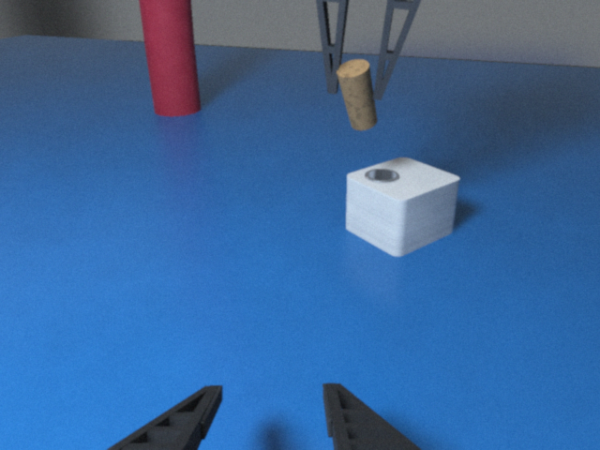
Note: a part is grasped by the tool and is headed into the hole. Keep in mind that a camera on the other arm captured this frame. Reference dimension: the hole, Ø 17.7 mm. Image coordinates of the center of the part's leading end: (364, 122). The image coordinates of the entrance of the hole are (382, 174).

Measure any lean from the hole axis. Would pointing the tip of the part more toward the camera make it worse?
No
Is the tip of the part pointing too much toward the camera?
No
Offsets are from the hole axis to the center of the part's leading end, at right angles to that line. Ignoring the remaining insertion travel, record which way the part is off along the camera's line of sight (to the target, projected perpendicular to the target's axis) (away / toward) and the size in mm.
Toward, 13.0 mm
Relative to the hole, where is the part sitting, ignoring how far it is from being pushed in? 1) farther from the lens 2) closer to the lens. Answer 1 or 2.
2
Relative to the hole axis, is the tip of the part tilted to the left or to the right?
right
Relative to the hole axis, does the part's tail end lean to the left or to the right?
left
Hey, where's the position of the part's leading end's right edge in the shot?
(377, 120)
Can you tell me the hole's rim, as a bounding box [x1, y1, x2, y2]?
[368, 169, 396, 180]
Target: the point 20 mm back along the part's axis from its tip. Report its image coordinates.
(358, 93)
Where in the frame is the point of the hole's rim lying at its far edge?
(382, 169)
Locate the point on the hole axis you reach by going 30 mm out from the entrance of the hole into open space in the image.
(384, 129)
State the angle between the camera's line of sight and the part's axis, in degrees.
55.4
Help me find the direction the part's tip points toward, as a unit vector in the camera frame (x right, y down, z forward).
[0.26, 0.68, 0.69]
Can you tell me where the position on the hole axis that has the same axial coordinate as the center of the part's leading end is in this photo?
(385, 116)
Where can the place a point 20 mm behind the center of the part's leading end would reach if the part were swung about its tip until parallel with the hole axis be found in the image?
(365, 88)
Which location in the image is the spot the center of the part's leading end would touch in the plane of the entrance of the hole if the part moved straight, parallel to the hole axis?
(361, 181)
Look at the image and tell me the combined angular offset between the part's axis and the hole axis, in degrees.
22.1
